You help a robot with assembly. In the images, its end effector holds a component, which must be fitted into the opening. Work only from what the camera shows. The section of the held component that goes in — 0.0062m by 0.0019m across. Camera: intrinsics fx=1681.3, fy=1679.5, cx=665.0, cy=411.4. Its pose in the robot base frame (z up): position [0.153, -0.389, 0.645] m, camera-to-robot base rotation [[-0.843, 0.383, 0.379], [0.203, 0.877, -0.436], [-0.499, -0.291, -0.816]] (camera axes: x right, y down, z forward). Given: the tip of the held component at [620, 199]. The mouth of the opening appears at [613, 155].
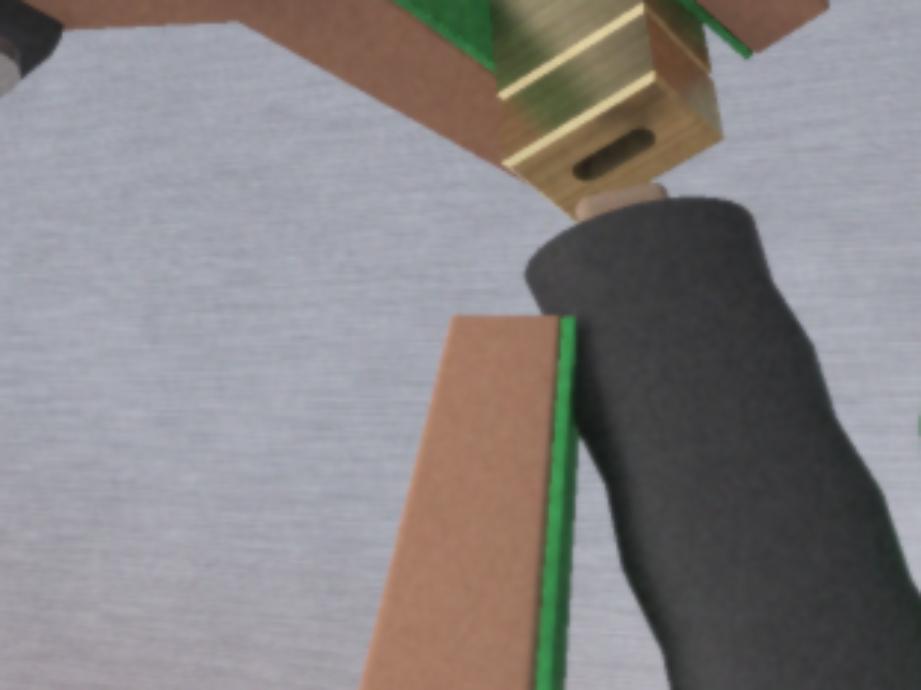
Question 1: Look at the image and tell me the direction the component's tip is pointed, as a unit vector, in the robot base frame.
[0.19, -0.97, -0.15]

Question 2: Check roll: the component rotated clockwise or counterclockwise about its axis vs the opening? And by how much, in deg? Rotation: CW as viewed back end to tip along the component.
Clockwise, 34 degrees

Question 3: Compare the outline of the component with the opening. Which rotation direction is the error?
Clockwise

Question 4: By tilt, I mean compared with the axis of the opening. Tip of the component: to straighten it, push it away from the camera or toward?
Toward

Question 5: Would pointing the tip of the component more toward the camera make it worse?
No

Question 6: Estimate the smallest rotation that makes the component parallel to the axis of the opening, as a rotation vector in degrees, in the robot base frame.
[2, 2, -11]

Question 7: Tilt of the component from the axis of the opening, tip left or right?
Left

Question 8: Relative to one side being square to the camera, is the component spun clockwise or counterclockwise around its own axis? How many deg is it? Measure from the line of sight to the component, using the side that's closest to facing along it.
Clockwise, 13 degrees

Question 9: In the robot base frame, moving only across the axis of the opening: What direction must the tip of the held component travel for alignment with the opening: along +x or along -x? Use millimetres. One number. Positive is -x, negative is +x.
0.0

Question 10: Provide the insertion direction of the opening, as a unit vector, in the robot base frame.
[0.00, -0.98, -0.18]

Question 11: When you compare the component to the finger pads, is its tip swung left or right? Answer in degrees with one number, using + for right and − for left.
-17
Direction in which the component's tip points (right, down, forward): [-0.28, -0.74, 0.61]
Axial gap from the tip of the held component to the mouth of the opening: 3.9 mm
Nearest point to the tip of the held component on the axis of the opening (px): [619, 198]
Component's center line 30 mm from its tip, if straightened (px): [672, 600]
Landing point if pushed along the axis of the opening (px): [614, 155]
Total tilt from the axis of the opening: 11 degrees
